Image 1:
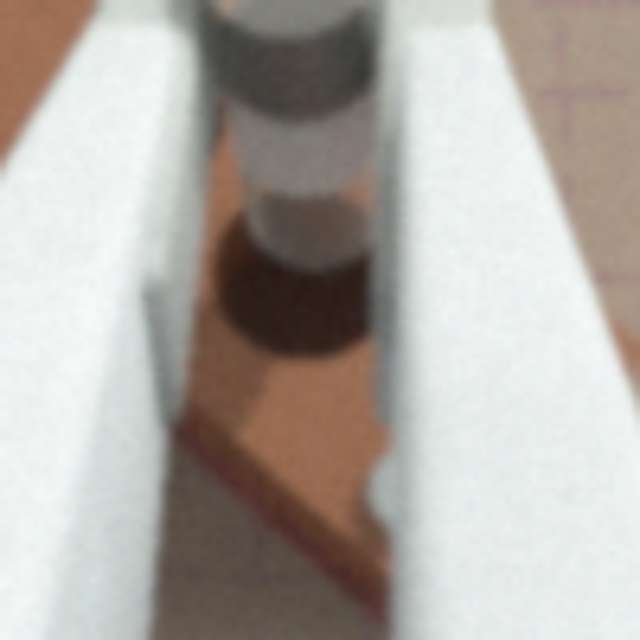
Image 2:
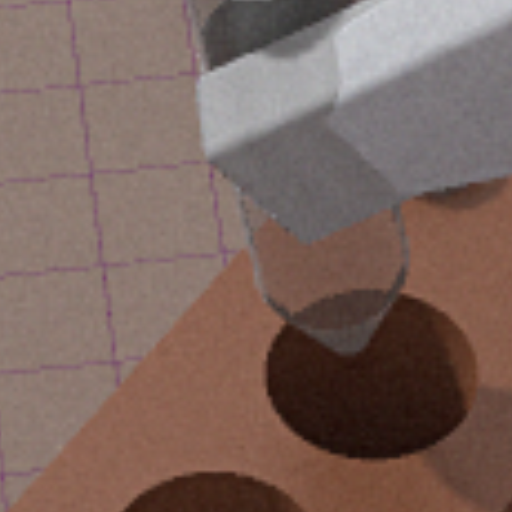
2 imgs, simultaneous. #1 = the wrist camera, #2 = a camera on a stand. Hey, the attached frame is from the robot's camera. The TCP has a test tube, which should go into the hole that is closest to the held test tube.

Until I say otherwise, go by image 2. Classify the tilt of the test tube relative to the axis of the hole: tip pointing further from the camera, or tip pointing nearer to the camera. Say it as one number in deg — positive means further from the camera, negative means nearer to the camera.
5.7

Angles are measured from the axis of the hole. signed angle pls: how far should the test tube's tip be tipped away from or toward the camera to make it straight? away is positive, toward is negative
-5.7°

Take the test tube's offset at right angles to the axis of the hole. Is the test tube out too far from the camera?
Yes

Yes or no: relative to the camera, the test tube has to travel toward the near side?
Yes

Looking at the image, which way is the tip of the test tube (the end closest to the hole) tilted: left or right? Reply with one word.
right

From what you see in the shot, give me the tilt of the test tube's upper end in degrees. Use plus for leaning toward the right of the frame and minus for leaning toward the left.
-7.2°
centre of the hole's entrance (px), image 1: (304, 273)
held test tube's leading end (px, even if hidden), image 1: (321, 250)
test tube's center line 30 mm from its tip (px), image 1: (298, 49)
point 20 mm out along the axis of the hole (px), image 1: (312, 199)
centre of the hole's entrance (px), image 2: (371, 373)
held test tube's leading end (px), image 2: (348, 338)
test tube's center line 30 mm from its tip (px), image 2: (282, 42)
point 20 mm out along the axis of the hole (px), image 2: (375, 156)
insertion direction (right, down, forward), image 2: [0.01, 0.69, 0.73]
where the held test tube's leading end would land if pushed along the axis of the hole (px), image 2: (348, 360)
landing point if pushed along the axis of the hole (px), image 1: (320, 257)

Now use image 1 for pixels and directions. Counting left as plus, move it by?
1.1 mm

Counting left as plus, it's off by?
-1.1 mm
